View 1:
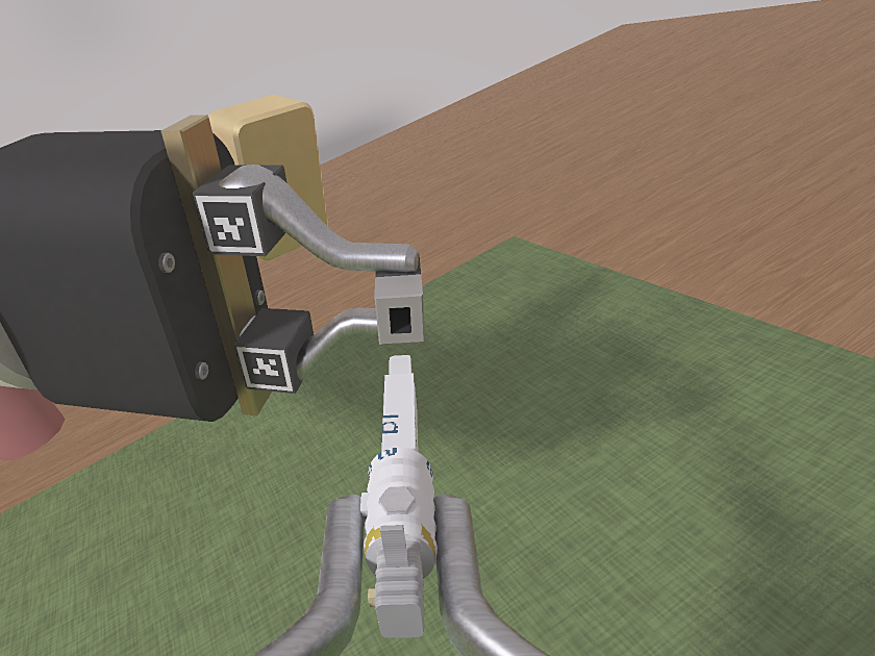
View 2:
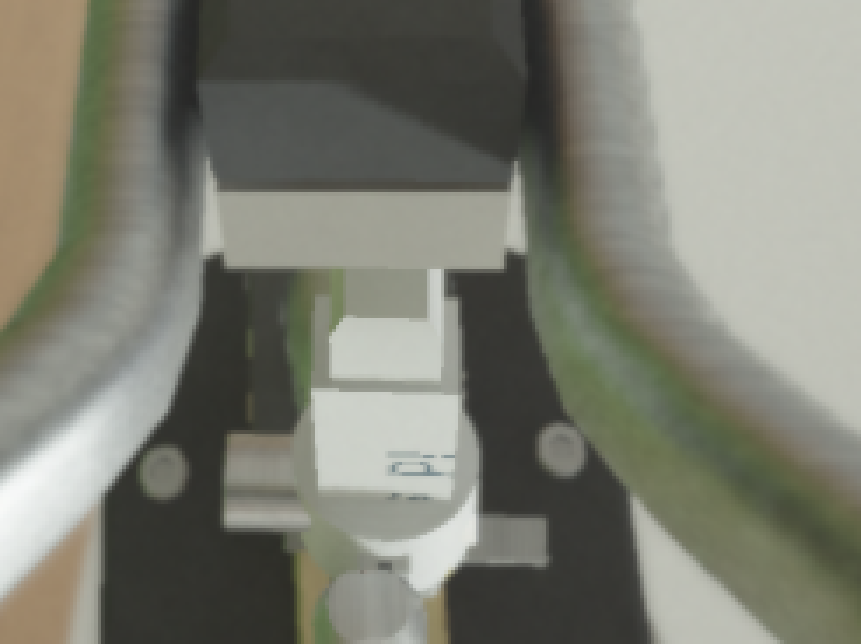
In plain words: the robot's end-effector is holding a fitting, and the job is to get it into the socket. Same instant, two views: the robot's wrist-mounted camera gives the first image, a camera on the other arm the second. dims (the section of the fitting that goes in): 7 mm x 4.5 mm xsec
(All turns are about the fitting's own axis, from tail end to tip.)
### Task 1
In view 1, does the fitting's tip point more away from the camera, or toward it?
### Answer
Away
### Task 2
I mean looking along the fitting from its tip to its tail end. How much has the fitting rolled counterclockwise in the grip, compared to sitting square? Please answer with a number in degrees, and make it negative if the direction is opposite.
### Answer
-5
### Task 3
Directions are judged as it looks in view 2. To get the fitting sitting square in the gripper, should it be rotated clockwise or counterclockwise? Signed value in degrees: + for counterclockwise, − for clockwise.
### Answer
+5
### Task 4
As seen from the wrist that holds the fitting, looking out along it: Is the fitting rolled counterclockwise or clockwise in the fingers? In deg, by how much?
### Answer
Counterclockwise, 5°
